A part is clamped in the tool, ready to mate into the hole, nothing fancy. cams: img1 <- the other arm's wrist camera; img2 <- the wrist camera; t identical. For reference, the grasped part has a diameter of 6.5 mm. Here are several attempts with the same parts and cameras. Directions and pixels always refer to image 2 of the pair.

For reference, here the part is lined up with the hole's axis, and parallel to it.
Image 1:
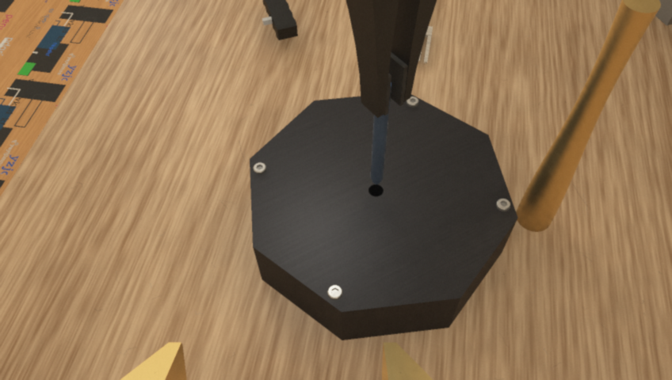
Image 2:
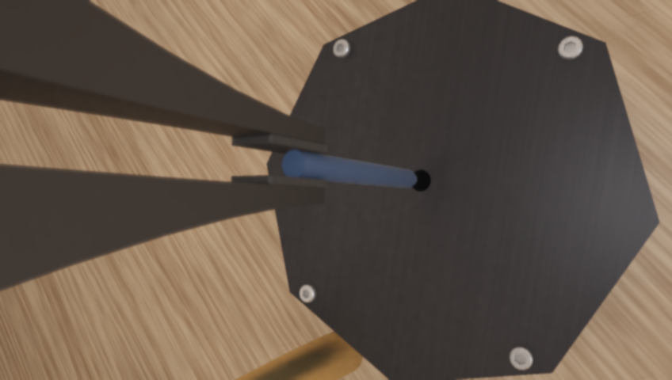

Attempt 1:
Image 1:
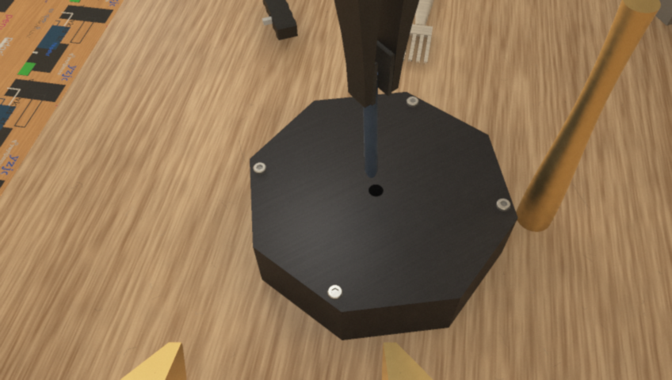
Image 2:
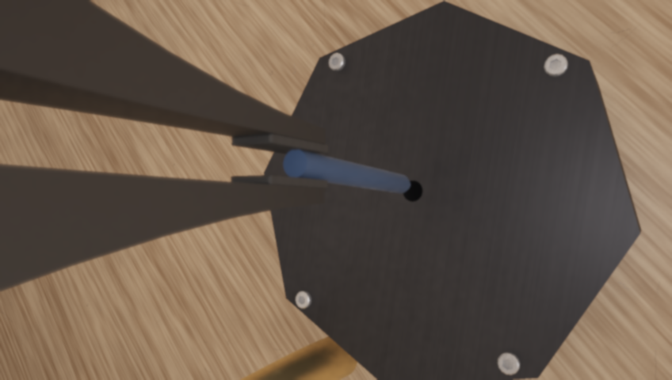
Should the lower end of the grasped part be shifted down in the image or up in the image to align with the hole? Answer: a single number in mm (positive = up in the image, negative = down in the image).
-1.9
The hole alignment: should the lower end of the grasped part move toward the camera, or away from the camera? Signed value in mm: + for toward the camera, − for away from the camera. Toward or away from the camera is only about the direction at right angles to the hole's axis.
-2.1
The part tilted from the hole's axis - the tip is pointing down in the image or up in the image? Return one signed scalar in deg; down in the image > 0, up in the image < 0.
2
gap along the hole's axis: 12.6 mm

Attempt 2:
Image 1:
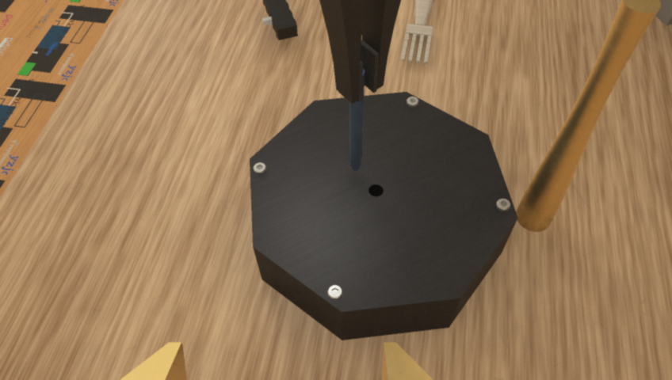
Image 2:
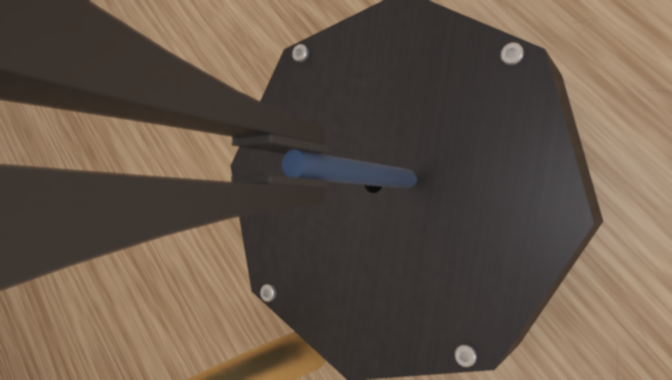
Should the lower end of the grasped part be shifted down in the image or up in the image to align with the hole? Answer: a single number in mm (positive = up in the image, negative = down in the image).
-2.6
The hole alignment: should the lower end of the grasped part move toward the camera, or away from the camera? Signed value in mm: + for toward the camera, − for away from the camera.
-15.9
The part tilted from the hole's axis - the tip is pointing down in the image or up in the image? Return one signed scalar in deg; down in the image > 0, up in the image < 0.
0
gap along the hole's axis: 3.6 mm
